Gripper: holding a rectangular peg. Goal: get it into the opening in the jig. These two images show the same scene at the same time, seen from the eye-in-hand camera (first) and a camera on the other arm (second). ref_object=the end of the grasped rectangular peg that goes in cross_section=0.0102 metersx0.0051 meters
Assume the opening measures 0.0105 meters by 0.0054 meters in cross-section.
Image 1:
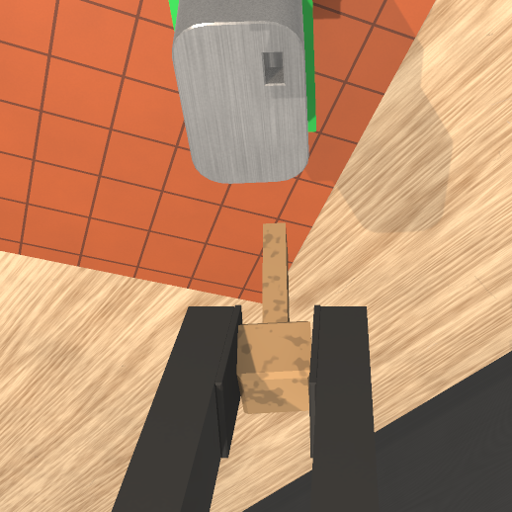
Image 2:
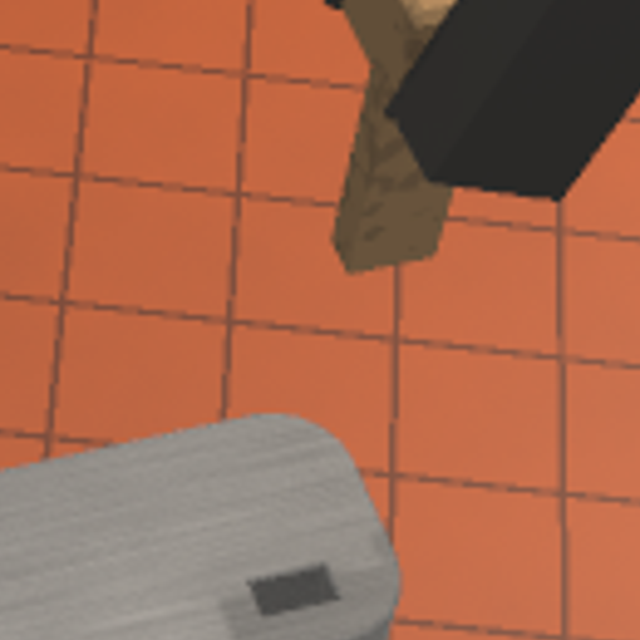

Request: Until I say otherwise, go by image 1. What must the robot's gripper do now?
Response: It's lined up and straight, so push it straight in.
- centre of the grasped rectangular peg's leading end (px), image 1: (275, 238)
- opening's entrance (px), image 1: (273, 69)
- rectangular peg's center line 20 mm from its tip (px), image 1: (276, 306)
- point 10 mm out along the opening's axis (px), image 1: (273, 90)
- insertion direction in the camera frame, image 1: [-0.06, -0.75, 0.65]
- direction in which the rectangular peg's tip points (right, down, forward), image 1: [-0.06, -0.75, 0.65]
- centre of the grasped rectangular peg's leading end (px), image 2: (382, 248)
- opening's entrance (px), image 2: (294, 589)
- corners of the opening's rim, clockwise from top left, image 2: (249, 581), (324, 564), (338, 597), (263, 615)
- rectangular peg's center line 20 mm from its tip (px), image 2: (416, 117)
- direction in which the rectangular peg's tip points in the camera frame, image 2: [-0.08, 0.49, 0.87]
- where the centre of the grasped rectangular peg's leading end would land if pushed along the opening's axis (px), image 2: (294, 590)
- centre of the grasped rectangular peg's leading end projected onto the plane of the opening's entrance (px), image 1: (274, 69)
